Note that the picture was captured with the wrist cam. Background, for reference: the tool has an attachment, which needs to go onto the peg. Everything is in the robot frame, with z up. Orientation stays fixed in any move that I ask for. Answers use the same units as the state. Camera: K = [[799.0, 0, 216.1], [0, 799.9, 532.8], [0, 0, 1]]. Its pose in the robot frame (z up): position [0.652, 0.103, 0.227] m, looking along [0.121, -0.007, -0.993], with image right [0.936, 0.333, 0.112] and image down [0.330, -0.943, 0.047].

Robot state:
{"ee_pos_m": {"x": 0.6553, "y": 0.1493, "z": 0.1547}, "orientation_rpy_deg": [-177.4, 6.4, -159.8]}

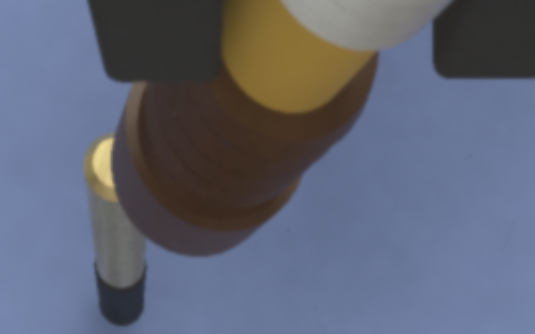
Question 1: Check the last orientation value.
[-177.4, 6.4, -159.8]
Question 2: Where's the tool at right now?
{"x": 0.6553, "y": 0.1493, "z": 0.1547}
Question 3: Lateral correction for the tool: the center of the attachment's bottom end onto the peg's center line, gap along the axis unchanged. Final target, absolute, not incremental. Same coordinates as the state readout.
{"x": 0.6425, "y": 0.1544, "z": 0.1547}
